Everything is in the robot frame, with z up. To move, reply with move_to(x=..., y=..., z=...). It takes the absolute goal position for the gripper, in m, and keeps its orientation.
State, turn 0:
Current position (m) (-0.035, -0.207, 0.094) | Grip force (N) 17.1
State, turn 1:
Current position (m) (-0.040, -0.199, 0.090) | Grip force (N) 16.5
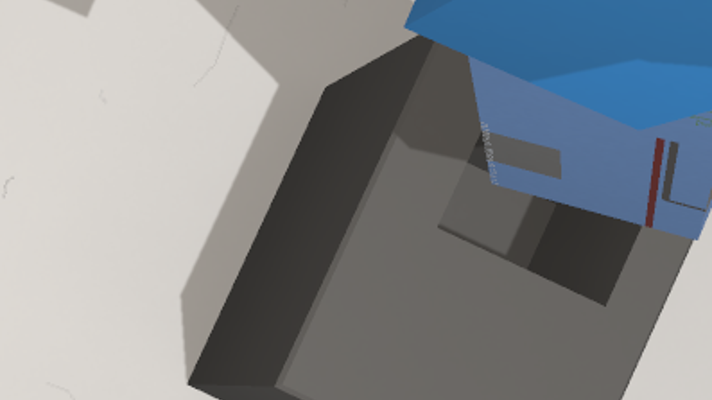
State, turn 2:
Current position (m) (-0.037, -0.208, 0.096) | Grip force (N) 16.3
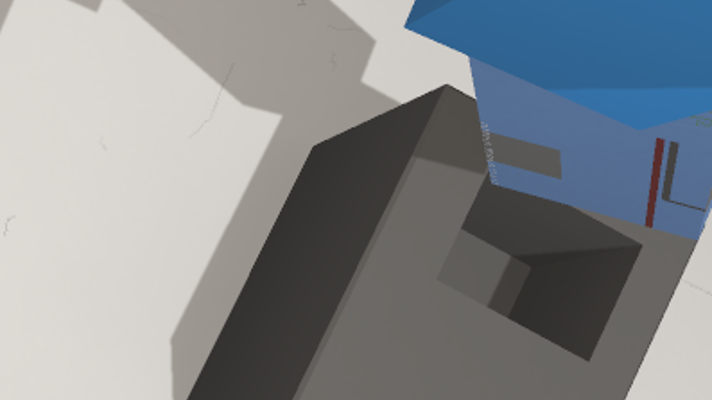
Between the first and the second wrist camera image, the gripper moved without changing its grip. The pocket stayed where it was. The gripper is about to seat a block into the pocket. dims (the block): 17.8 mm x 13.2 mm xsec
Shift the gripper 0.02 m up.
move_to(x=-0.037, y=-0.208, z=0.116)
